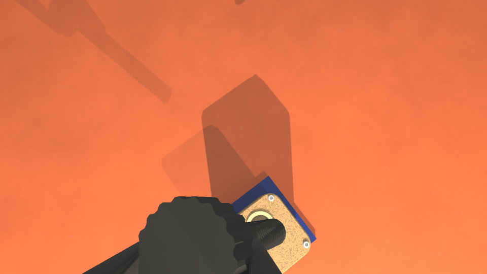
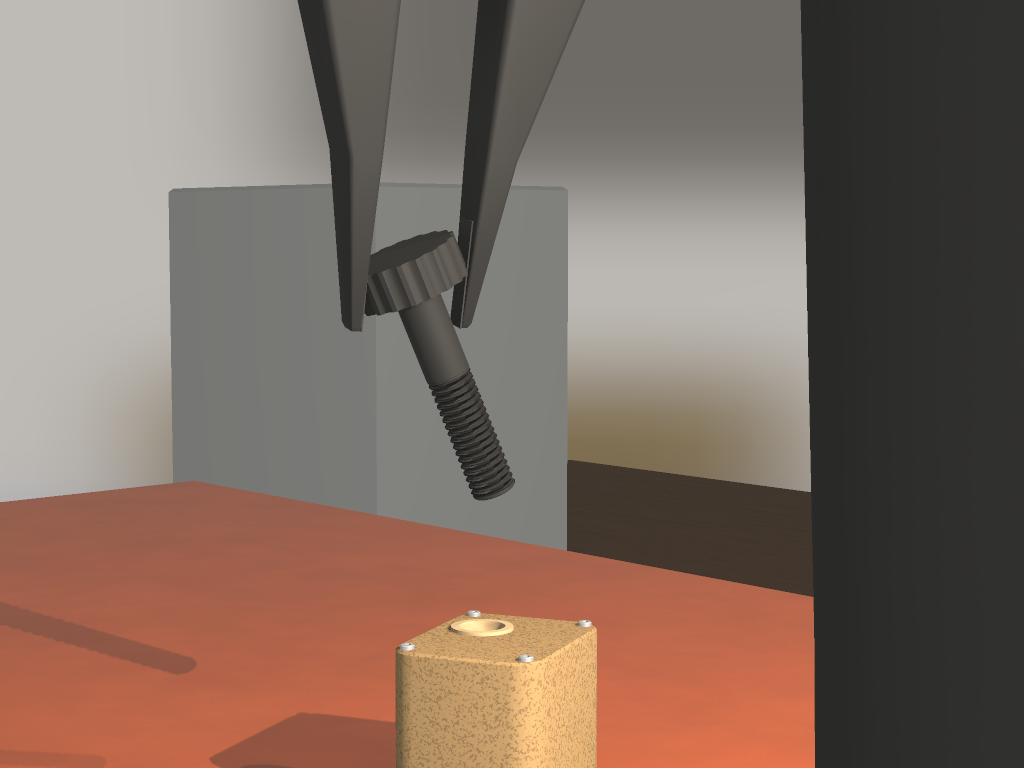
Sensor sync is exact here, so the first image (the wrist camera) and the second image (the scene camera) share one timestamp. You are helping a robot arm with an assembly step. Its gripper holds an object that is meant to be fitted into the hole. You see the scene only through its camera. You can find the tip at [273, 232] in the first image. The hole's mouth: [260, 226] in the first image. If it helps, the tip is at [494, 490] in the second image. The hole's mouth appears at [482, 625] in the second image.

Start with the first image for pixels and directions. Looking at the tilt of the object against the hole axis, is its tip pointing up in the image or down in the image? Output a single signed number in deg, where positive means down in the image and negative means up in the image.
0.0
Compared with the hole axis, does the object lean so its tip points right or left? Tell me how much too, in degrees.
Right, 23.9°
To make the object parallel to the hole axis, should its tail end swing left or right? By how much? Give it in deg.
Right, 23.9°
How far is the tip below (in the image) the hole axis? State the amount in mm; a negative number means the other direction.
-0.3
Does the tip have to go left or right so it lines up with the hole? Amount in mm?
Left, 5.1 mm
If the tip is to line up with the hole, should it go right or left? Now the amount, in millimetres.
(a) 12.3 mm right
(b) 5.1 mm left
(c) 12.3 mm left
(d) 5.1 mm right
b
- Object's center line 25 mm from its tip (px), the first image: [258, 236]
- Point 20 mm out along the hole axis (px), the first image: [262, 228]
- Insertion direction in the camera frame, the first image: [0.00, 0.23, 0.97]
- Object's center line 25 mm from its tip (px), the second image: [468, 426]
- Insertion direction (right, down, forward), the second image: [0.00, 1.00, 0.09]
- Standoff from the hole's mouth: 47.0 mm
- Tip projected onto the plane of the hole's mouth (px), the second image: [494, 623]
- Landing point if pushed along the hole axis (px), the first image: [267, 225]
